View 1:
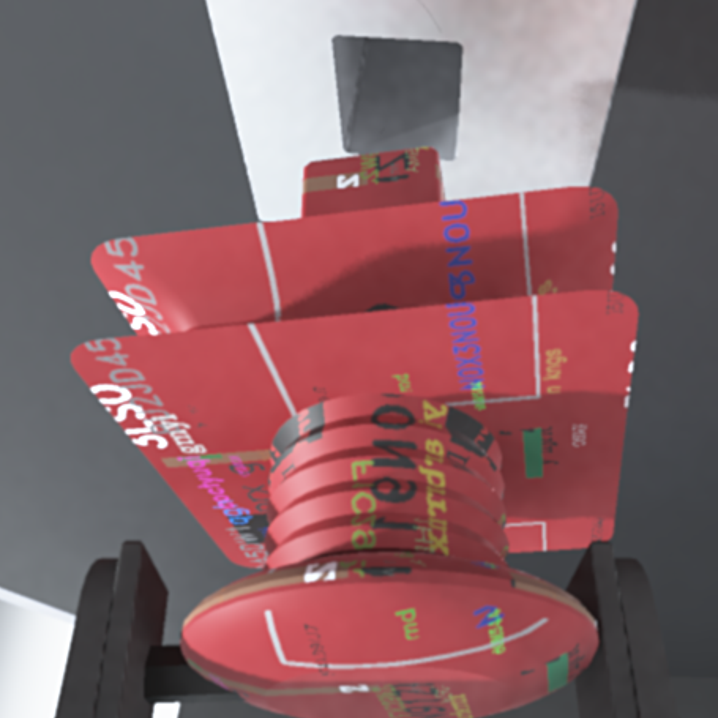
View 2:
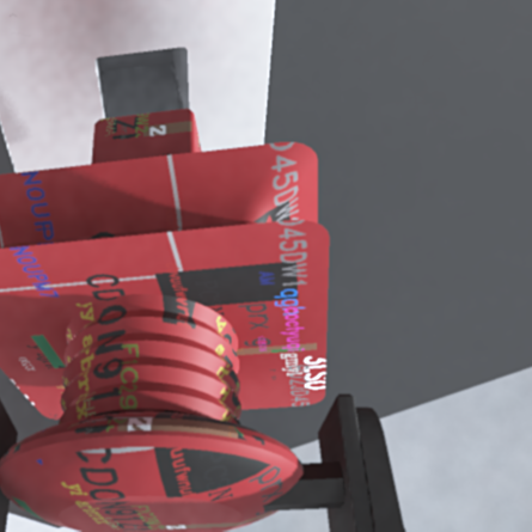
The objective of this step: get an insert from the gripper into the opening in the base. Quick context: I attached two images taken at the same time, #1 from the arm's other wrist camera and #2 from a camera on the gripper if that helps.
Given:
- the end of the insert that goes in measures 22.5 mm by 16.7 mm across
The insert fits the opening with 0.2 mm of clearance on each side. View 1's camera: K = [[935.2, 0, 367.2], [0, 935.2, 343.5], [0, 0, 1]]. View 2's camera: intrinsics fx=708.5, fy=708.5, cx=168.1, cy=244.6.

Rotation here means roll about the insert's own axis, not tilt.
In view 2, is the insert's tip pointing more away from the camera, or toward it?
Away
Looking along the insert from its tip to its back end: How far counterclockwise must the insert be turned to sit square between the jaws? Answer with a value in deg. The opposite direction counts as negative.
10
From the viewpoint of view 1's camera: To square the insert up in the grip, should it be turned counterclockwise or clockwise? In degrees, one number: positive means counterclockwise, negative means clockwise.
-10
